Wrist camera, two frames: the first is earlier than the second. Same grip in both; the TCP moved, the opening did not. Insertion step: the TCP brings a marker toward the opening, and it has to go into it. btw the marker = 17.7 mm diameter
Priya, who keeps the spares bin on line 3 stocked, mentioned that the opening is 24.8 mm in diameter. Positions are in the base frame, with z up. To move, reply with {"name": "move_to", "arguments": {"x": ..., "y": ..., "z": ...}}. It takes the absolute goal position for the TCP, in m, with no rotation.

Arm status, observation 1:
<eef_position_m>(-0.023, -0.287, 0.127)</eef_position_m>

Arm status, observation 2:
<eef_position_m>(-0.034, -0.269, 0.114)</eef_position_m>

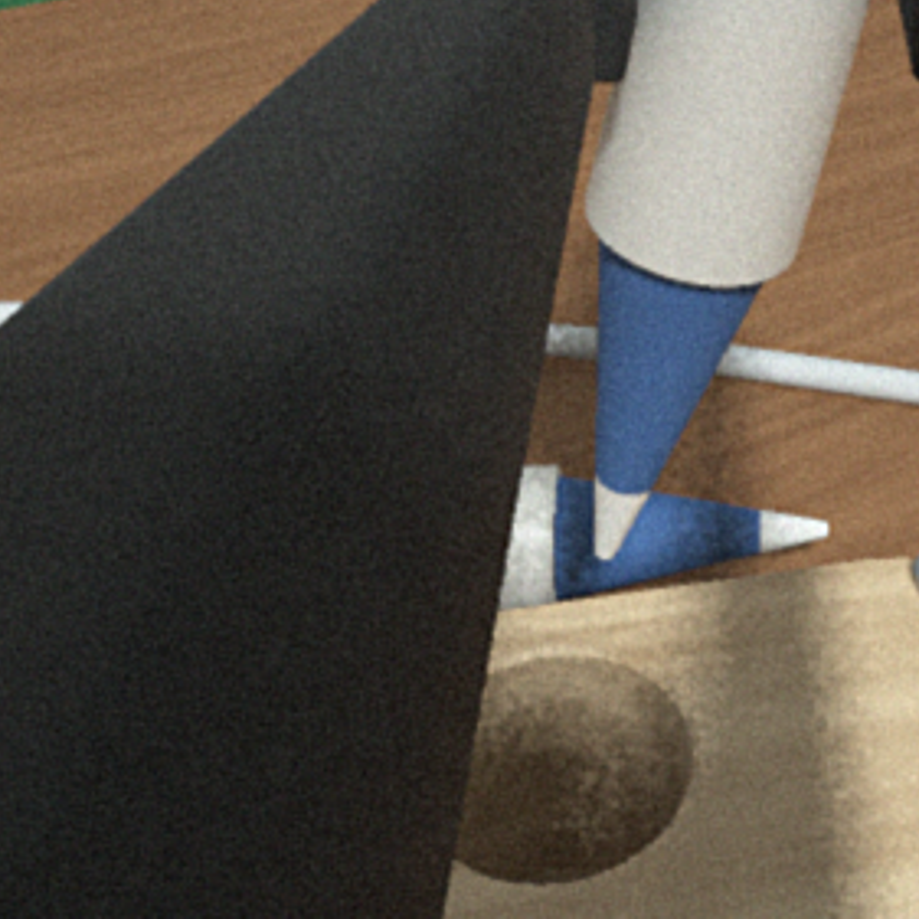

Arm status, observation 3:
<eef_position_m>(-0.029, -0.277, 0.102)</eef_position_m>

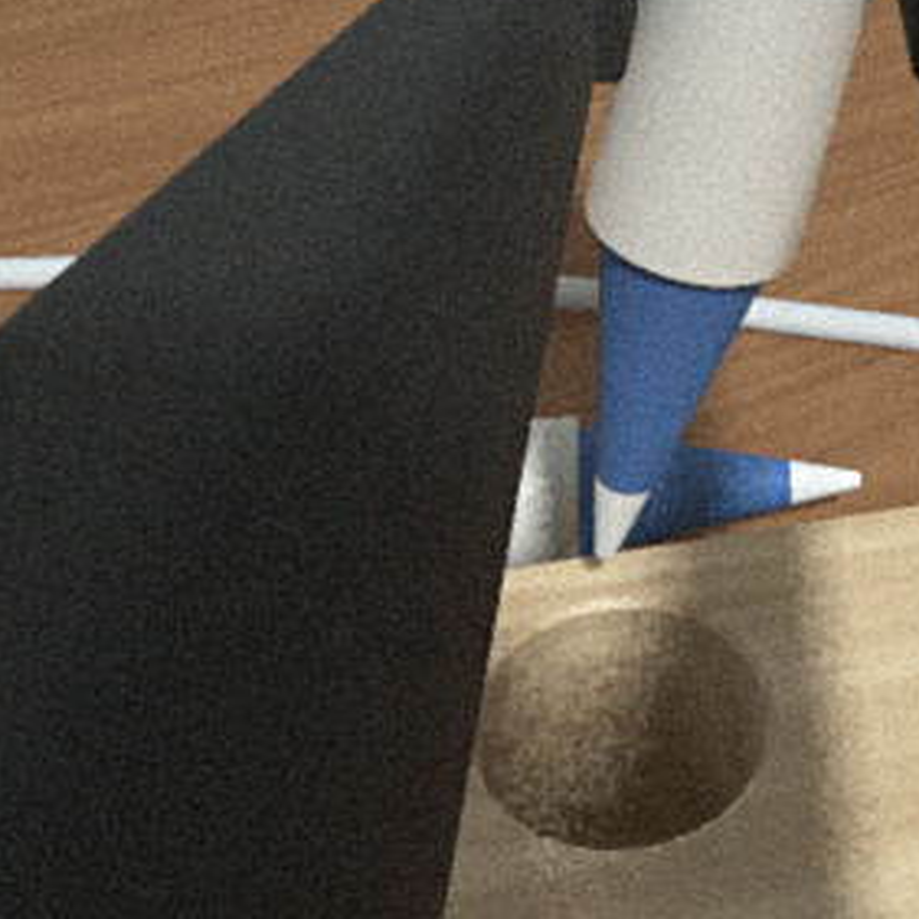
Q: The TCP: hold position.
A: {"name": "move_to", "arguments": {"x": -0.029, "y": -0.277, "z": 0.102}}

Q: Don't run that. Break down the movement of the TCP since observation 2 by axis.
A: (0.005, -0.008, -0.012)
